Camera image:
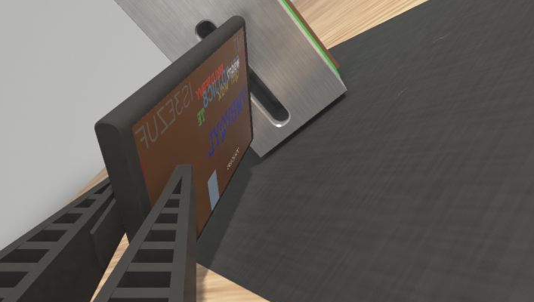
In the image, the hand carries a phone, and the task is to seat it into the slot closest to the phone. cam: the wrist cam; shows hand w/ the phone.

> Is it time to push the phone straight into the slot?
No. Tilt the phone's back end 11.6° right and 7.6° up in the image, pivoting on its tip. Turn it 39.0° counterclockwise, as seen from its back end. Then push it straight in.
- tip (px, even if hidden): (242, 83)
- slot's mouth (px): (244, 76)
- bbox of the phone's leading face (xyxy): [231, 17, 252, 139]
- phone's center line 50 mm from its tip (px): (211, 124)
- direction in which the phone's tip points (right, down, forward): [0.17, -0.55, 0.82]
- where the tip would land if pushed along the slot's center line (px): (245, 75)
